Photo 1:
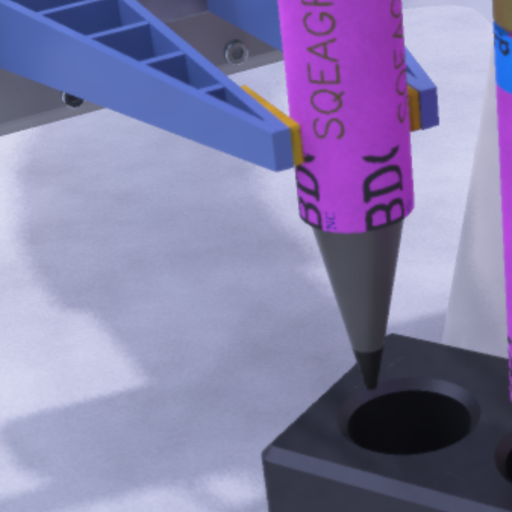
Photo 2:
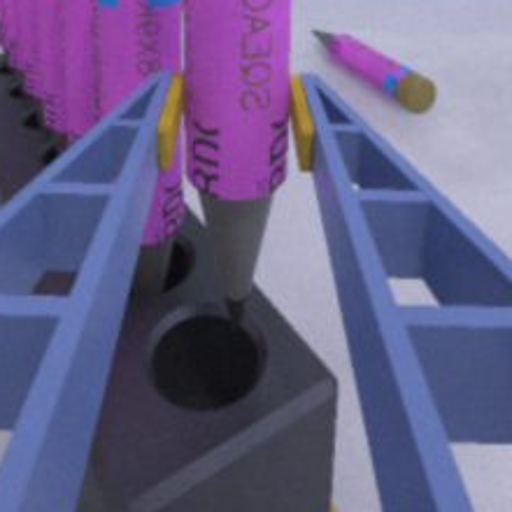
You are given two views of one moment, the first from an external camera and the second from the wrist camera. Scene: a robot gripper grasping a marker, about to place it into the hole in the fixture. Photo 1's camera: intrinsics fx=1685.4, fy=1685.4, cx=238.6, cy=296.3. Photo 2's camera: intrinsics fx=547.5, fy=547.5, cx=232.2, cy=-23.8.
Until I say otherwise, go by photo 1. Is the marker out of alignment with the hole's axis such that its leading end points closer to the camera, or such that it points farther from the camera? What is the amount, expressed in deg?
0 degrees

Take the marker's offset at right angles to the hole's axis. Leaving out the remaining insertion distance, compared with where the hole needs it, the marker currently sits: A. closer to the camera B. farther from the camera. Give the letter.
A

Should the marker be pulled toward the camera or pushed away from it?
pushed

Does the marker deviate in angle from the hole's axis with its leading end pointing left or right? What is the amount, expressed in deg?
0 degrees
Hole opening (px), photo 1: [408, 414]
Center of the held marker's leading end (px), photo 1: [371, 387]
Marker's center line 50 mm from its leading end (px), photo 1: [347, 91]
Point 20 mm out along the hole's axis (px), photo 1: [399, 305]
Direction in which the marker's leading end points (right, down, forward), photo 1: [0.11, 0.88, 0.46]
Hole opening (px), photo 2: [205, 351]
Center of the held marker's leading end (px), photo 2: [236, 325]
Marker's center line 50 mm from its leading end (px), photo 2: [236, 65]
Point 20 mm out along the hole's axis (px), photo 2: [205, 257]
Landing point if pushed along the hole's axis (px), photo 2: [235, 356]
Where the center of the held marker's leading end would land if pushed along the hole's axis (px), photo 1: [374, 422]

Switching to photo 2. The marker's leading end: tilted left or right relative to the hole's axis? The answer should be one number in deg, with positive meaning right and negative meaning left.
1
